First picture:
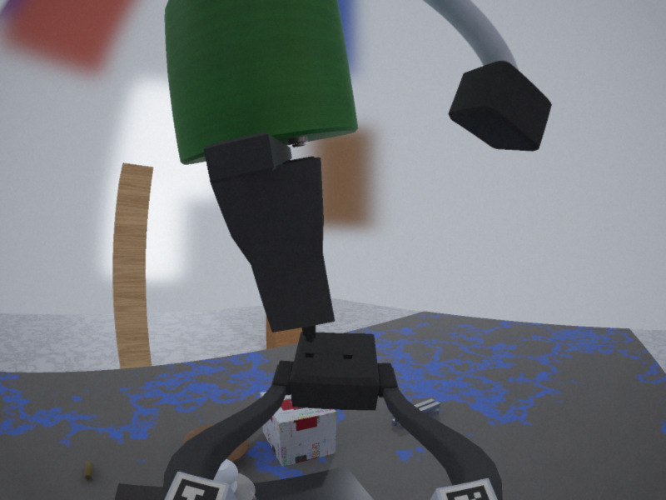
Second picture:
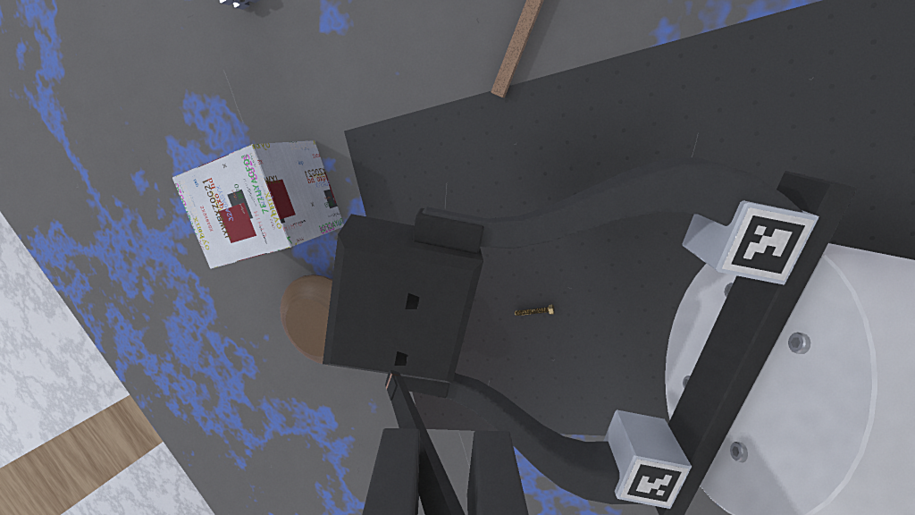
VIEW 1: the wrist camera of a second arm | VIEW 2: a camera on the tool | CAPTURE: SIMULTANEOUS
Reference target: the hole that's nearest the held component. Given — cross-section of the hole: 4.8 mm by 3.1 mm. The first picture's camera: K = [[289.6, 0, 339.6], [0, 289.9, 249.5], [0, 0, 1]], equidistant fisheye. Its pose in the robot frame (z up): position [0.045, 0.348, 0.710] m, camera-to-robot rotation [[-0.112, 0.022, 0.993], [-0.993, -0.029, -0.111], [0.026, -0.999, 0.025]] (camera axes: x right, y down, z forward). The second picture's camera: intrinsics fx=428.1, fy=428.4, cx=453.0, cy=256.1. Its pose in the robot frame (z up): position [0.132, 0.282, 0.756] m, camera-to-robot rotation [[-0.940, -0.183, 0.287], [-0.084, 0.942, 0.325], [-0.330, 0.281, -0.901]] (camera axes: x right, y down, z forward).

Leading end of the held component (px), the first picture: (310, 341)
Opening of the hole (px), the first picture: (309, 355)
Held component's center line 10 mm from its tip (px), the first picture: (309, 328)
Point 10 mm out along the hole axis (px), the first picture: (308, 338)
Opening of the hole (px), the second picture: (401, 359)
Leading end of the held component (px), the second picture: (390, 372)
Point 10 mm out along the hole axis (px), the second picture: (398, 383)
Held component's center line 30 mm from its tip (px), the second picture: (426, 469)
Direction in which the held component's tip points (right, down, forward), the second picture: [-0.36, -0.40, 0.85]
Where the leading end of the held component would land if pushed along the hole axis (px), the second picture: (393, 357)
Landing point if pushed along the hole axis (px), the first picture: (310, 352)
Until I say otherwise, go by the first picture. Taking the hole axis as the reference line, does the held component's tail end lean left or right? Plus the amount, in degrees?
Left, 2 degrees
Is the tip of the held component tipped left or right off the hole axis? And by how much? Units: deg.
Right, 2 degrees
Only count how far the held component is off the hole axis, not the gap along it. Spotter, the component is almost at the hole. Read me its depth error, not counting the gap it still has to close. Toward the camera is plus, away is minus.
-2 mm
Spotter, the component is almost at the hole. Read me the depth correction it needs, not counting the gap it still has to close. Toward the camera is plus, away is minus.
+2 mm
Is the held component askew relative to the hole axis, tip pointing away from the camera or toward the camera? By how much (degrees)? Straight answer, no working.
Away, 19 degrees
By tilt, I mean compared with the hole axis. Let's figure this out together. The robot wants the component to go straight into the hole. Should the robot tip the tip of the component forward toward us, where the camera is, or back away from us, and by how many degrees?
Forward toward us, 19 degrees.
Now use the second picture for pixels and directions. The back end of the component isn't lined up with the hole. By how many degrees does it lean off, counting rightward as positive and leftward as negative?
+19°
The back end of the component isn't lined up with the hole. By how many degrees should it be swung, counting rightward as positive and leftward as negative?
-19°
